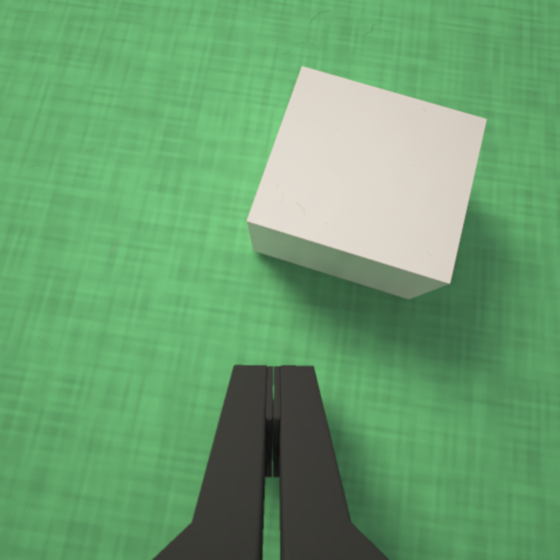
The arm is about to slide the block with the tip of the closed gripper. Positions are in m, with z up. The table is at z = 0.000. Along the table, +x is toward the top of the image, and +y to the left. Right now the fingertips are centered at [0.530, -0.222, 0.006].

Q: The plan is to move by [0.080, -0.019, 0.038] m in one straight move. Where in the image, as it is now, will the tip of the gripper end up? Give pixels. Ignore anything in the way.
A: [356, 57]

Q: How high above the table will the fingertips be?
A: 0.043 m

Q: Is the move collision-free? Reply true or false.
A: false
